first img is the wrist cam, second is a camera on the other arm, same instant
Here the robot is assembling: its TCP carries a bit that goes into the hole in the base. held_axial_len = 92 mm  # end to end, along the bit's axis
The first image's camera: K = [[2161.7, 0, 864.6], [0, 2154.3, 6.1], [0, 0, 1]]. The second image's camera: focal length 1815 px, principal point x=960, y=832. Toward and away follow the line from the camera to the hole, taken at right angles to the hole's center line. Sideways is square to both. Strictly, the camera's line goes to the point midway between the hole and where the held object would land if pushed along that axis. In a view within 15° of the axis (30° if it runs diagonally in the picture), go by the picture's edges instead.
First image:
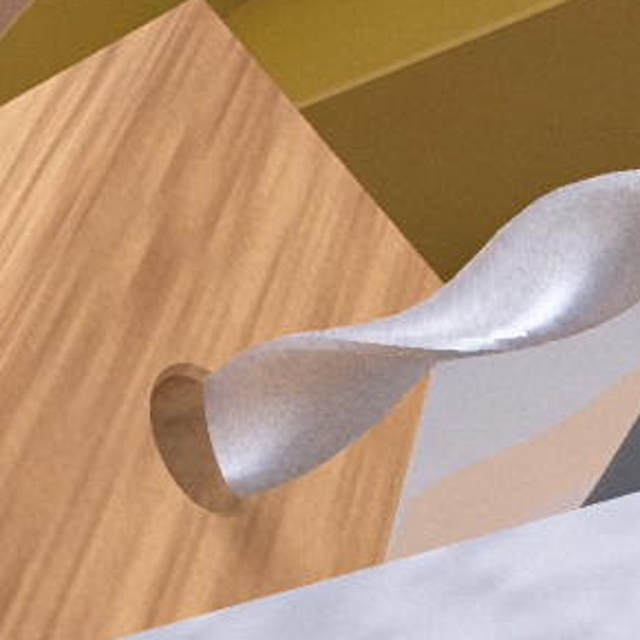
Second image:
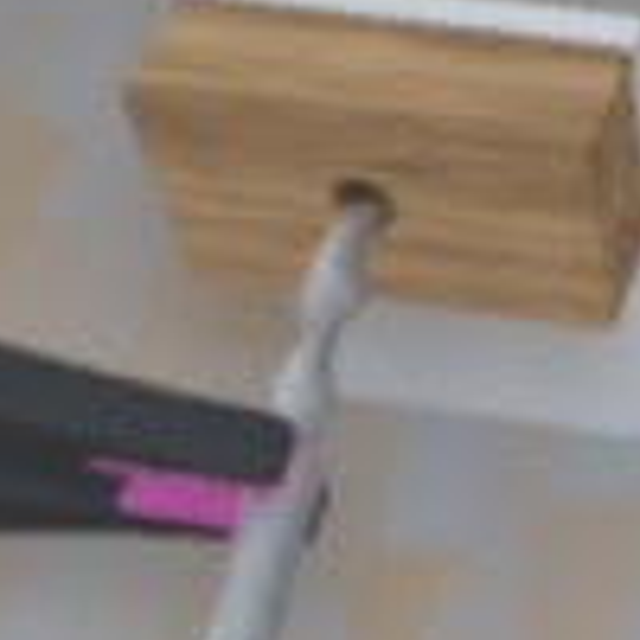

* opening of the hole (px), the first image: x=207, y=439
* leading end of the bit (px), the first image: x=225, y=436
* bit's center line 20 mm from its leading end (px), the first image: x=477, y=308
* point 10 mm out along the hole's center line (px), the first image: x=323, y=380
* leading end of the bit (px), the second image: x=357, y=215
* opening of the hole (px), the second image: x=364, y=209
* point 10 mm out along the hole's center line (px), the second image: x=344, y=249
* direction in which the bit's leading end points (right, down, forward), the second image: [0.03, -0.87, 0.49]
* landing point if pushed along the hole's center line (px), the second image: x=360, y=209
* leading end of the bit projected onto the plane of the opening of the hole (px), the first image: x=206, y=446

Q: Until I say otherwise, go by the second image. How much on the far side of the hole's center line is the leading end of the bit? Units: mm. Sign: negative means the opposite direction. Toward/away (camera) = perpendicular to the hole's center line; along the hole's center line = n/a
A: 0.4

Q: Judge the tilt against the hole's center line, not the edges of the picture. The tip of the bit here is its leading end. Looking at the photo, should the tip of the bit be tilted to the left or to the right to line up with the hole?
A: To the right.

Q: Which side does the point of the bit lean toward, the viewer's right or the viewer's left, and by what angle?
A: The viewer's left, 8°

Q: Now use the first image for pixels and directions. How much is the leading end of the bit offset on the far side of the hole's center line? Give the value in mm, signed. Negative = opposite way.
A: -0.6
